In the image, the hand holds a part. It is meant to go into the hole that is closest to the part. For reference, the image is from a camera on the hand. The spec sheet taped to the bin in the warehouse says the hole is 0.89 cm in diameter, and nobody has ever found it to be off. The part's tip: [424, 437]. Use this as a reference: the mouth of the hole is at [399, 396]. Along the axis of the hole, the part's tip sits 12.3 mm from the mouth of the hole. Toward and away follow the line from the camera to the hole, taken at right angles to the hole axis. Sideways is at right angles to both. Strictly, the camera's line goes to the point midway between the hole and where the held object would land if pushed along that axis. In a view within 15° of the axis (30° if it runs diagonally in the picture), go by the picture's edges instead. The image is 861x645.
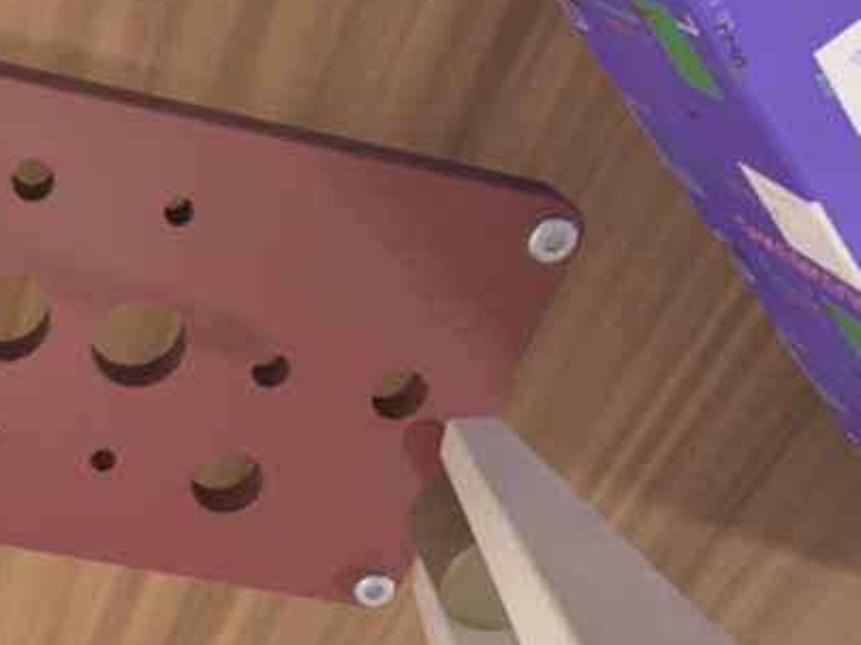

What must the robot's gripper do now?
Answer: It's lined up and straight, so push it straight in.

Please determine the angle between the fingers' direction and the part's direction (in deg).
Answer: 0°

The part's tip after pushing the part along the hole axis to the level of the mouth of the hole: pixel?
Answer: [401, 398]
